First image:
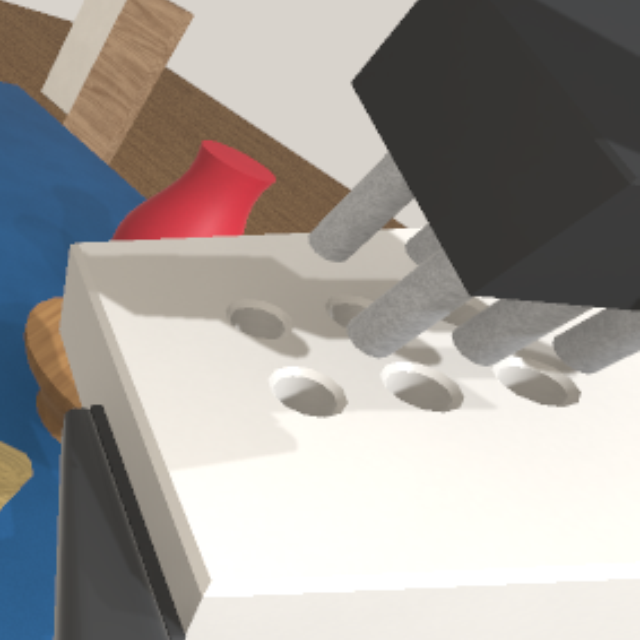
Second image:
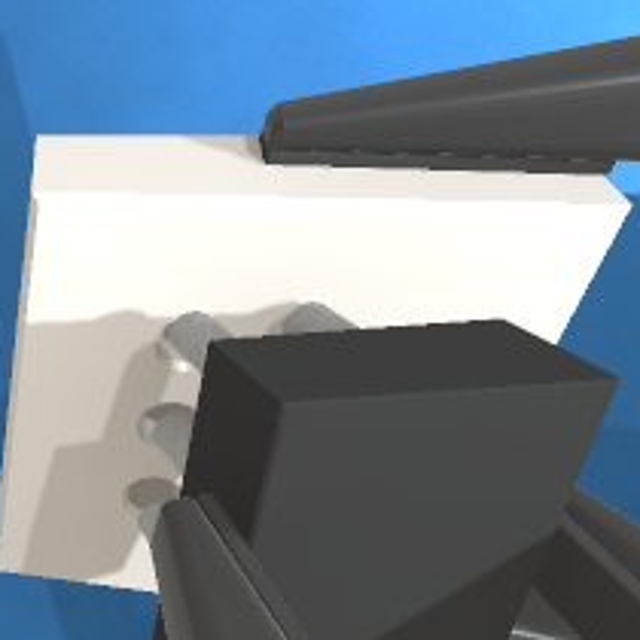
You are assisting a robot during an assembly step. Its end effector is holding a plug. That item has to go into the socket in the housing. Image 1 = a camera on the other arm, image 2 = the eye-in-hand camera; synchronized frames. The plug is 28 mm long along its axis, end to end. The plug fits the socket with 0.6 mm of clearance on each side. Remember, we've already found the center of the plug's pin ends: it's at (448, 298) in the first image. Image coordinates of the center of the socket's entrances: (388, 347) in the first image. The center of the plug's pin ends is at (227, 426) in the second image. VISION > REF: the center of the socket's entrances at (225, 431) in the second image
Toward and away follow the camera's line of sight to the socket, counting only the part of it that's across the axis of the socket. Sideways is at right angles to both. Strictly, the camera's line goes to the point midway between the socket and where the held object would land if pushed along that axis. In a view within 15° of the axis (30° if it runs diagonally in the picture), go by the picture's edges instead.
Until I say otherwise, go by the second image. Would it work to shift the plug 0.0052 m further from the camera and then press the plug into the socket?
Not yet. Swing the plug's back end 20° to the left and 4° further from the camera, pivoting on its leading end. Then make that move, and guide it straight in.
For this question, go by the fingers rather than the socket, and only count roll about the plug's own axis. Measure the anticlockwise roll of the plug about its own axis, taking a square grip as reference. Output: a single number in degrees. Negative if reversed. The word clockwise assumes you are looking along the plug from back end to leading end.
0
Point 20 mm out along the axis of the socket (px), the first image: (475, 187)
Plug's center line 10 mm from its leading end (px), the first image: (531, 239)
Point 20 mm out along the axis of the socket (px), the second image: (247, 553)
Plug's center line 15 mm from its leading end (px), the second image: (302, 501)
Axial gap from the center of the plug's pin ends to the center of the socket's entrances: 0.0056 m
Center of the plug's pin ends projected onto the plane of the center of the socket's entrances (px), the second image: (222, 396)
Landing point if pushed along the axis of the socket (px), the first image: (426, 337)
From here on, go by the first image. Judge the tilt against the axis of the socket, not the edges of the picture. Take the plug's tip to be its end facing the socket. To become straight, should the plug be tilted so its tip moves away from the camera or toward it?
It should be tilted so its tip moves toward the camera.
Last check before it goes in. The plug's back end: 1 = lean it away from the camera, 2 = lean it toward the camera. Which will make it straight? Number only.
1
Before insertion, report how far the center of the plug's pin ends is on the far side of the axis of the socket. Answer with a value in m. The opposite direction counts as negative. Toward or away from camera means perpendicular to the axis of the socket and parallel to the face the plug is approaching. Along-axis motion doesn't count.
+0.0045
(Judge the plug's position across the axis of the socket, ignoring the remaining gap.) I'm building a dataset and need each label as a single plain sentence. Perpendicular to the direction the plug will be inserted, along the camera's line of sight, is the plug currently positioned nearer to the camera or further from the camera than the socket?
It is positioned further from the camera.
